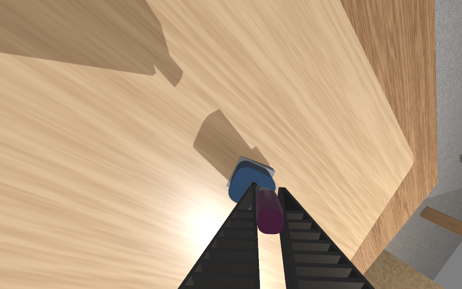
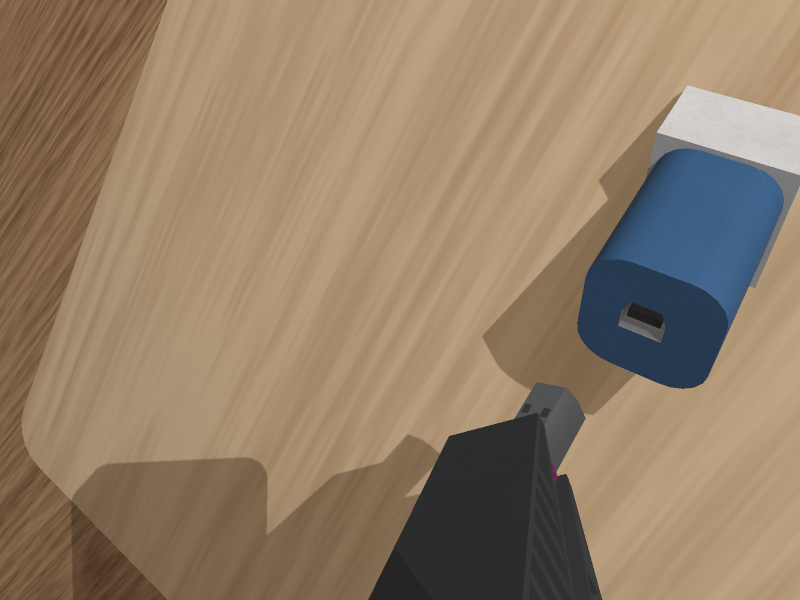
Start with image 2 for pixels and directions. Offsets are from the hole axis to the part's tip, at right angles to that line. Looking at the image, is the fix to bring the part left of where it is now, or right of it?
The fix is to bring it right.

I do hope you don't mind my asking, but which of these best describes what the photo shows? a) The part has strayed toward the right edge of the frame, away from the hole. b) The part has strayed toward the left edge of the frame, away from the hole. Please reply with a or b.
b

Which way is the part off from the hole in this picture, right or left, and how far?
Left, 6.0 mm

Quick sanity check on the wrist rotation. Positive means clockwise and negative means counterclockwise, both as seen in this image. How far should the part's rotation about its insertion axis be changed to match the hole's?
24°

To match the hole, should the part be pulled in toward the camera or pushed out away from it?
Pushed out

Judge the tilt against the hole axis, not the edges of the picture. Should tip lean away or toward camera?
away

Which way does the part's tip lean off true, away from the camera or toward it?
Toward
